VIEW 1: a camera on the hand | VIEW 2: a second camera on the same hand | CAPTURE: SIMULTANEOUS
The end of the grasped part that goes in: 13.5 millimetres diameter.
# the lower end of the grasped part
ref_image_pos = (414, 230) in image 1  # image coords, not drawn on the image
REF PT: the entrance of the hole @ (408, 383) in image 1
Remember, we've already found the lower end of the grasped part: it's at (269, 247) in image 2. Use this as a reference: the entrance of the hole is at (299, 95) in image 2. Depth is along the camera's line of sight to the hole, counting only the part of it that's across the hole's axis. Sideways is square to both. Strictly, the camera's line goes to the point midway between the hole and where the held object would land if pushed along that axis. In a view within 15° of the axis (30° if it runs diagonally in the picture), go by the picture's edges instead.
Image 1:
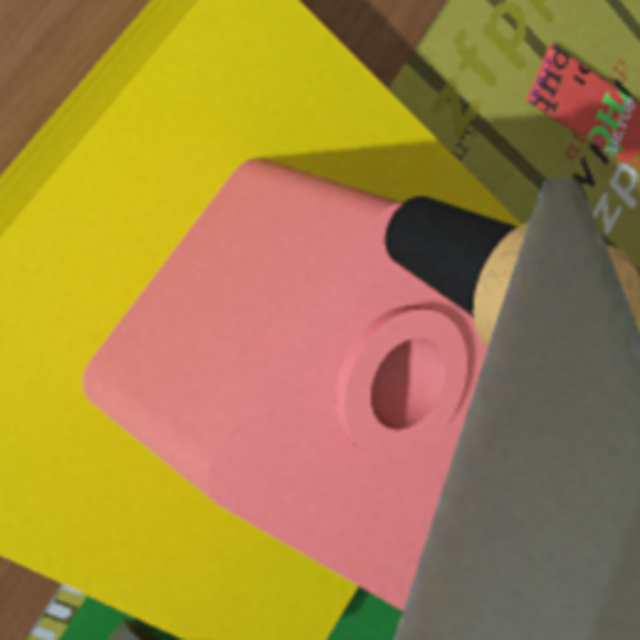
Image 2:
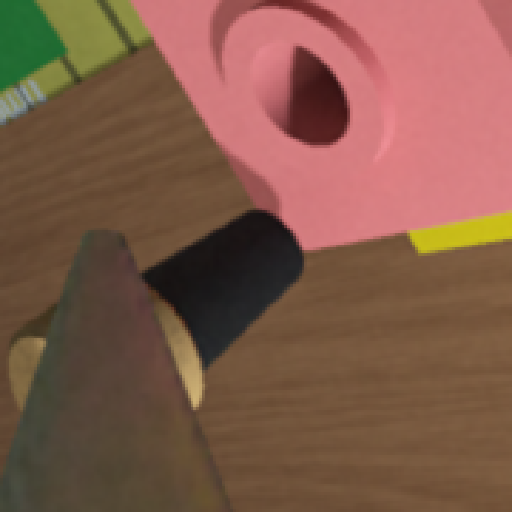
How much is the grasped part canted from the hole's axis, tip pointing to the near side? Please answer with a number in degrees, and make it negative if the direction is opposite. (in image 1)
4
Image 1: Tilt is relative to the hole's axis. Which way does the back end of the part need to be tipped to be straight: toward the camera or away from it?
The back end needs to be tipped toward the camera.
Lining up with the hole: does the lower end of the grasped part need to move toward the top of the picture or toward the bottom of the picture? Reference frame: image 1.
Down
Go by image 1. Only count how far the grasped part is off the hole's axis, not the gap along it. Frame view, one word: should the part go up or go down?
down
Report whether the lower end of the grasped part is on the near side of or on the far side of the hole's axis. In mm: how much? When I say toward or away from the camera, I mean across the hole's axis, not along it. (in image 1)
Near side, 12.9 mm
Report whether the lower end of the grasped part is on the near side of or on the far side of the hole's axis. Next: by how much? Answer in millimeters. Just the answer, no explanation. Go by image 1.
Near side, 12.9 mm
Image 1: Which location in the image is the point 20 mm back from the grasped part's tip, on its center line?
(504, 276)
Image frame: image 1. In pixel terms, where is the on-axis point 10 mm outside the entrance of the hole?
(449, 404)
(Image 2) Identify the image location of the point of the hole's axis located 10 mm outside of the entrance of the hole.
(246, 138)
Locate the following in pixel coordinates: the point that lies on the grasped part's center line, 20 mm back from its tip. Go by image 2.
(166, 326)
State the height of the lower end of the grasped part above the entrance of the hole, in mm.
2.1 mm
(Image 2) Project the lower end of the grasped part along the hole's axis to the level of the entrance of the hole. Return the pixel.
(279, 238)
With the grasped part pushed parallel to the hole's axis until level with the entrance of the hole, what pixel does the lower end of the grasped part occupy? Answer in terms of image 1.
(405, 227)
